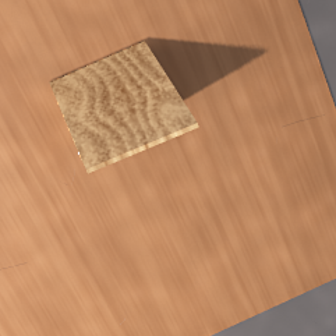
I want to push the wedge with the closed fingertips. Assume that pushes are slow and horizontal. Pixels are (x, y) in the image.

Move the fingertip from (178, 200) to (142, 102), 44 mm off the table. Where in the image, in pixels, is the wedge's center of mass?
(118, 111)

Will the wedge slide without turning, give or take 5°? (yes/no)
no
